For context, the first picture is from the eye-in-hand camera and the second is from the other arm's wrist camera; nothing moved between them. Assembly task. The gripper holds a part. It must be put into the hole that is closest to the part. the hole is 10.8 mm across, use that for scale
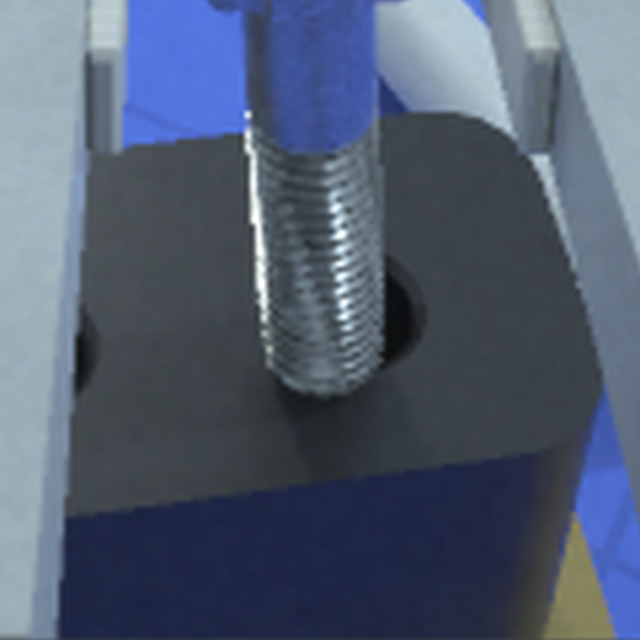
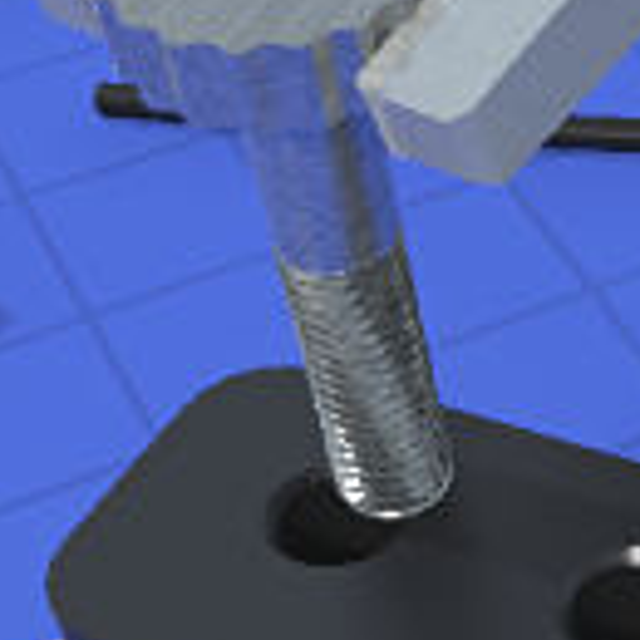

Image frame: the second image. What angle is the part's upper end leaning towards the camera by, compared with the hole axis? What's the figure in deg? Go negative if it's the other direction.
5
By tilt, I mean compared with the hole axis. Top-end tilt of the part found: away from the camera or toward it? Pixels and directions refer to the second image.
The top end is tilted 5° toward the camera.
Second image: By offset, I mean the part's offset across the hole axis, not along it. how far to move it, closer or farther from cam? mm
closer, 1.1 mm
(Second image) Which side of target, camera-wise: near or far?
Far.
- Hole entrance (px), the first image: (351, 308)
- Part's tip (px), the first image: (323, 348)
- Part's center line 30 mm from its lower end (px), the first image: (311, 91)
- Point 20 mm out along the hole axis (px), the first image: (365, 157)
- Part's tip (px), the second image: (395, 477)
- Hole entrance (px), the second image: (337, 513)
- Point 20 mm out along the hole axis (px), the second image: (289, 333)
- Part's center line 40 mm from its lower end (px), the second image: (308, 115)
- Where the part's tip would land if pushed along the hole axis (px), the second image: (398, 489)
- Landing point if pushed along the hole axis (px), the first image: (323, 358)
